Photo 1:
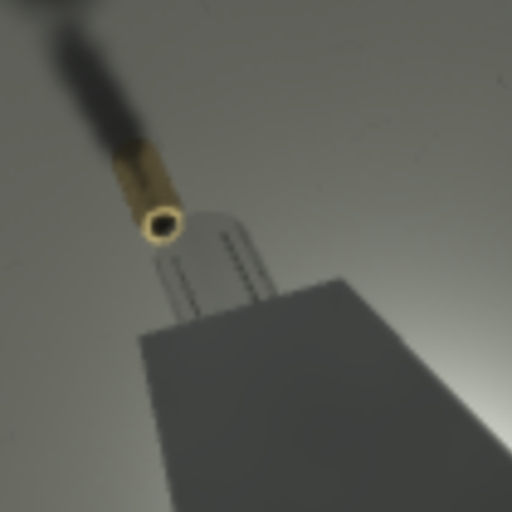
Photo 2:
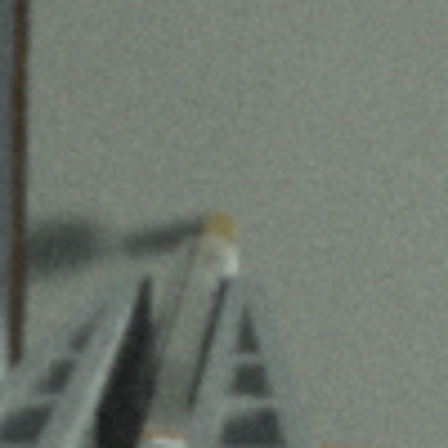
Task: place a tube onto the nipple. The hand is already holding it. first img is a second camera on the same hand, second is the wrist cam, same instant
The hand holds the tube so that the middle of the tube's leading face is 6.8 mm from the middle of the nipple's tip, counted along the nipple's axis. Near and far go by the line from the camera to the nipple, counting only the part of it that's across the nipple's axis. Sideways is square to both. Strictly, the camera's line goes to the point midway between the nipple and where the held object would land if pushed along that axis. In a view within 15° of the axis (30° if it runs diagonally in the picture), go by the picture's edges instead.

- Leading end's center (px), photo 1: (203, 254)
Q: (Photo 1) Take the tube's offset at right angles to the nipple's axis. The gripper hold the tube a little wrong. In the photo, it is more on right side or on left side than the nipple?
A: Right side
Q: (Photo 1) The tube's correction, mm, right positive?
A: -2.0 mm
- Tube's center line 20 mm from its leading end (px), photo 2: (191, 317)
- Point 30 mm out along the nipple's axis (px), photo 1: (239, 403)
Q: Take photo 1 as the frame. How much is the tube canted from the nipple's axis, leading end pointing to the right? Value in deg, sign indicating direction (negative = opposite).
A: 0
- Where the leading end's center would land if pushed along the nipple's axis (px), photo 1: (187, 219)
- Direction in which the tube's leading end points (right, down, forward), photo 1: [0.00, -0.44, 0.90]
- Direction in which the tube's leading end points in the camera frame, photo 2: [0.00, -0.38, 0.93]
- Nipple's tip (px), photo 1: (163, 225)
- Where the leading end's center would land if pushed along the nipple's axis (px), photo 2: (211, 245)
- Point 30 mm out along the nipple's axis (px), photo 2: (188, 343)
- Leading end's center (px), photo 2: (206, 261)
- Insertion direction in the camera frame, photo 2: [0.00, -0.38, 0.93]
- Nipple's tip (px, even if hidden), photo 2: (211, 259)
